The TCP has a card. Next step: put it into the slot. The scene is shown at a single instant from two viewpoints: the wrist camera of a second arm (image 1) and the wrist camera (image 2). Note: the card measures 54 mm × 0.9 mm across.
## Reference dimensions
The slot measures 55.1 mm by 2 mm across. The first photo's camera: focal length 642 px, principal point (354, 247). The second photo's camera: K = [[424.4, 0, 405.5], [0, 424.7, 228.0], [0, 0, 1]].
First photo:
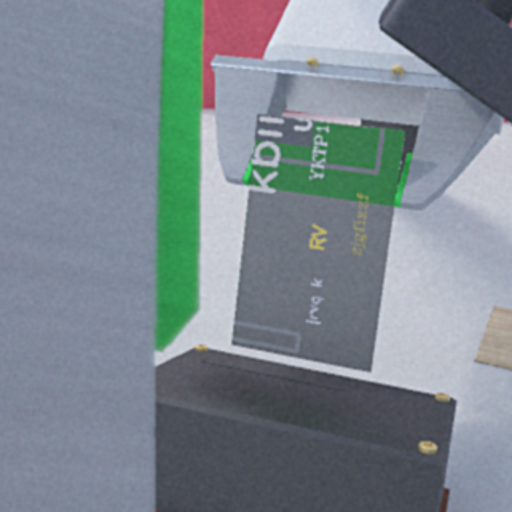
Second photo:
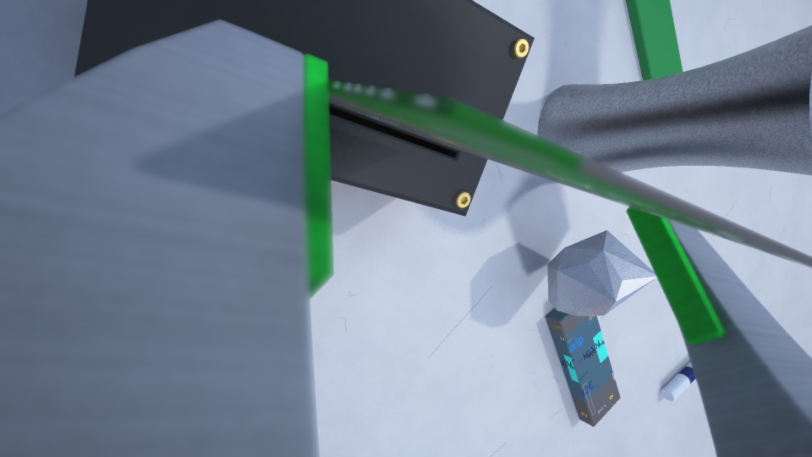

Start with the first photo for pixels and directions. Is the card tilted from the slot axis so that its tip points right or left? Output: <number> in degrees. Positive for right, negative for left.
0
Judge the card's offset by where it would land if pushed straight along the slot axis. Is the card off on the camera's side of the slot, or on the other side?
the camera's side
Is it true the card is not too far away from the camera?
Yes
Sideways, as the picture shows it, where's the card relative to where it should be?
Too far right
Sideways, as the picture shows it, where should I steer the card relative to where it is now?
Further left
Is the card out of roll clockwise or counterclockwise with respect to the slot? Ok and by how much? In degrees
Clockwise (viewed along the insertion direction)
0°
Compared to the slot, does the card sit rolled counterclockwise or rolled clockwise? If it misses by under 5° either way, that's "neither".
neither
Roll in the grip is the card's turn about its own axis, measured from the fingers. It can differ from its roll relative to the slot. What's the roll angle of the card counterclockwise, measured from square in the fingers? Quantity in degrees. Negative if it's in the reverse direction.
0
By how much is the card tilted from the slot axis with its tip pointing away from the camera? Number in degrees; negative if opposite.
0
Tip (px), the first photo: (299, 358)
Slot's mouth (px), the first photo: (271, 375)
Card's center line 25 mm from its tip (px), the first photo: (308, 291)
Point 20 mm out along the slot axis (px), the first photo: (277, 323)
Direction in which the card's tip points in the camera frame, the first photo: [-0.13, 0.98, 0.11]
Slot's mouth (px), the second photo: (380, 128)
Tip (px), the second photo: (359, 111)
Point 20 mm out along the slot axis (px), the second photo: (411, 139)
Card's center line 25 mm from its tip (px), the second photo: (401, 124)
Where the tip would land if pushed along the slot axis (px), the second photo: (348, 108)
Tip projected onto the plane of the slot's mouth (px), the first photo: (296, 382)
